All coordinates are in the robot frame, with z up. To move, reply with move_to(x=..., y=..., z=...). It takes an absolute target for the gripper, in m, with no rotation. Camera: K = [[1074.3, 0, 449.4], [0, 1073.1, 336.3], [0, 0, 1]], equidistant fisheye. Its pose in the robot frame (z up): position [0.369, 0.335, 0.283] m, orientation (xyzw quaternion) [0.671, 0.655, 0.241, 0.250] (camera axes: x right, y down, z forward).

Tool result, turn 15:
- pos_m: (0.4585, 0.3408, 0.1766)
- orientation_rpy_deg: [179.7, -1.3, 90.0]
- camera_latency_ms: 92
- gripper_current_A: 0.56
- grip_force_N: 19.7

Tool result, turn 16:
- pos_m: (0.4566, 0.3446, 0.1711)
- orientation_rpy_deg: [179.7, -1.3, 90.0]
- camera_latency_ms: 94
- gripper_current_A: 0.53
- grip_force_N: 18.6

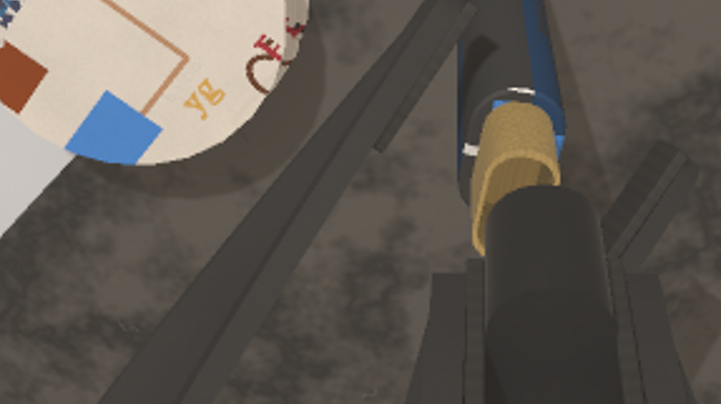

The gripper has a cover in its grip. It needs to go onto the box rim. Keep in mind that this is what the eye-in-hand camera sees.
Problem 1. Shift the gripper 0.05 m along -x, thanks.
move_to(x=0.4066, y=0.3446, z=0.1711)
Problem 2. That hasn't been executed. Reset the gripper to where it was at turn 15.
move_to(x=0.4585, y=0.3408, z=0.1766)
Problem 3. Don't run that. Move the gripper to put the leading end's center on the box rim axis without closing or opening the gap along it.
move_to(x=0.4655, y=0.3423, z=0.1711)
